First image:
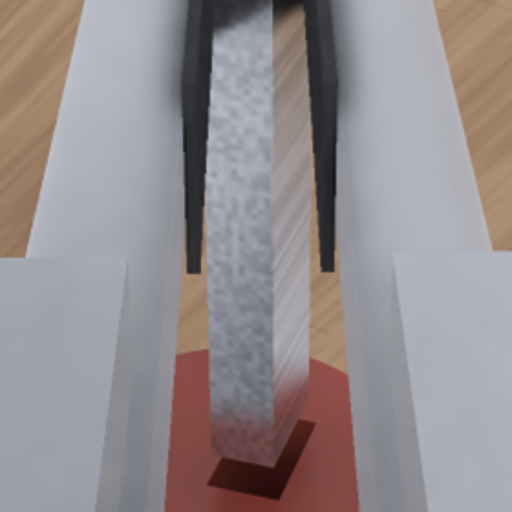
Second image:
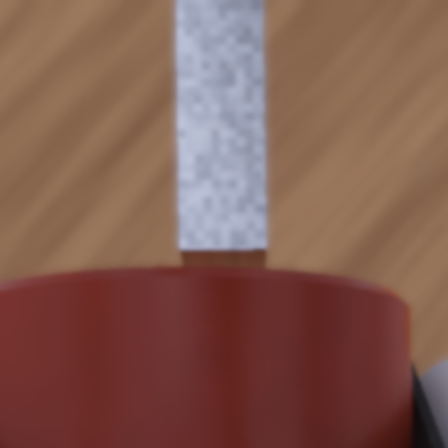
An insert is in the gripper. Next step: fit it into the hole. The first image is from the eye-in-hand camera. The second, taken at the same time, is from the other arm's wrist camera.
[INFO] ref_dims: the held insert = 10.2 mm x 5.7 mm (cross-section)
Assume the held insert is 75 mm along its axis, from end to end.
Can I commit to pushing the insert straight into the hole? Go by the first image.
Yes. It's lined up and straight, so guide it straight in.
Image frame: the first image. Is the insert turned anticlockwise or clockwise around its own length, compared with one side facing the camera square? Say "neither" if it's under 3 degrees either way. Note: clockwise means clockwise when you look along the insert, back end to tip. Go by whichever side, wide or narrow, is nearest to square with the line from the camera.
clockwise
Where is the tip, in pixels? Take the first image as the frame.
(261, 425)
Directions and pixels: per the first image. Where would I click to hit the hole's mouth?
(263, 453)
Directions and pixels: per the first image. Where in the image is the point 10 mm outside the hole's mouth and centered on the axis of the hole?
(262, 361)
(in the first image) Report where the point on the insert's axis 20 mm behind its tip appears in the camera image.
(260, 234)
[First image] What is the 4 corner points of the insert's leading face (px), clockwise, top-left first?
(249, 386), (308, 397), (273, 467), (211, 454)
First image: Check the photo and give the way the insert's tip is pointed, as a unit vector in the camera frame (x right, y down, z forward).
[-0.02, 0.91, 0.42]
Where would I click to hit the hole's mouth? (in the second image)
(228, 302)
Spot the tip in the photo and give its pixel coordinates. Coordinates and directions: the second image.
(224, 263)
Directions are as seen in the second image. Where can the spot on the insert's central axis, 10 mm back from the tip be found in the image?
(222, 117)
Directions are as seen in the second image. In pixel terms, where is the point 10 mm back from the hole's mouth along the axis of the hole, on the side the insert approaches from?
(226, 155)
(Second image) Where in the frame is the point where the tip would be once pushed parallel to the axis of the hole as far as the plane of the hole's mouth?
(224, 302)
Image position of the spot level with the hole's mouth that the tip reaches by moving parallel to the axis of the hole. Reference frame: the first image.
(261, 449)
